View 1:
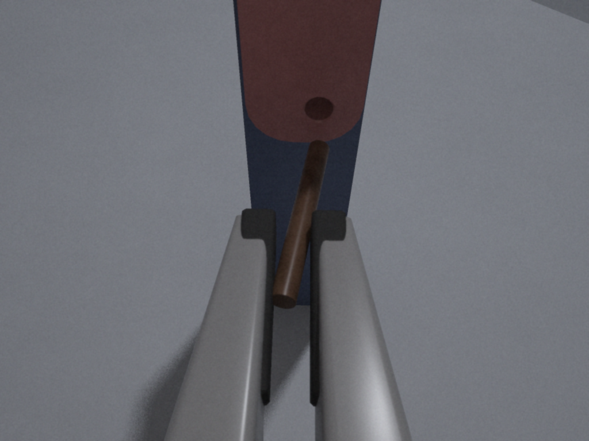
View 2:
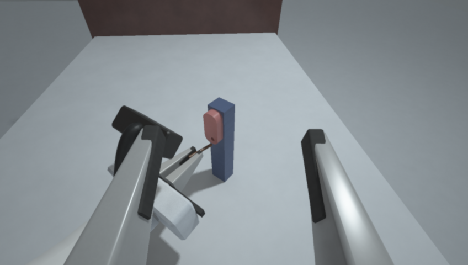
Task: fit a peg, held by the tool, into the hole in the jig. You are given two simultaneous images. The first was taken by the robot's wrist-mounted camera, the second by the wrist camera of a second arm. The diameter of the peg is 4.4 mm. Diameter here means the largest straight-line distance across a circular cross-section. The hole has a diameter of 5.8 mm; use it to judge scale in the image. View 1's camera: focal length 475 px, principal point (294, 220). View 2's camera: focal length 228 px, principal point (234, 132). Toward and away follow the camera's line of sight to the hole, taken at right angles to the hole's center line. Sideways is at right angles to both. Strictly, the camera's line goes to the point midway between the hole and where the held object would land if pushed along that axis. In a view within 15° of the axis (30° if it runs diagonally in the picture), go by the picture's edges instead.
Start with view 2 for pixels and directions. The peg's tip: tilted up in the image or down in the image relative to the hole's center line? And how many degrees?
down, 8.9 deg
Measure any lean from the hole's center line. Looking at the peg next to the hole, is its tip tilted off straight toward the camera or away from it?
Its tip is tilted off toward the camera.
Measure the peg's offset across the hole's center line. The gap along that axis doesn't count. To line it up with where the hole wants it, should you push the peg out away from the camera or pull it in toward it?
Pull in
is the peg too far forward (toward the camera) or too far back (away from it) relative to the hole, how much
too far back, 5.7 mm
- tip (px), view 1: (319, 148)
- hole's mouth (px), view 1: (319, 110)
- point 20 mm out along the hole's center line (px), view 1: (320, 182)
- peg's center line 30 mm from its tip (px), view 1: (291, 264)
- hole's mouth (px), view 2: (212, 139)
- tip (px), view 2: (211, 144)
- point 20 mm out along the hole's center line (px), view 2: (202, 147)
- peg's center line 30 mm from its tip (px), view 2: (193, 154)
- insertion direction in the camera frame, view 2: [0.60, -0.52, 0.60]
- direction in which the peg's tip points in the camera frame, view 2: [0.73, -0.43, 0.53]
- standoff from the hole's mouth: 3.3 mm
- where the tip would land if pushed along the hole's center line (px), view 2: (213, 143)
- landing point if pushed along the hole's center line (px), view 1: (318, 137)
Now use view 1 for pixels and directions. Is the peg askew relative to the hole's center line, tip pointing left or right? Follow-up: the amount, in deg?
right, 9.9 deg
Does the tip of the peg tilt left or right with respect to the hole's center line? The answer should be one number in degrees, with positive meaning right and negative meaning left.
9.9
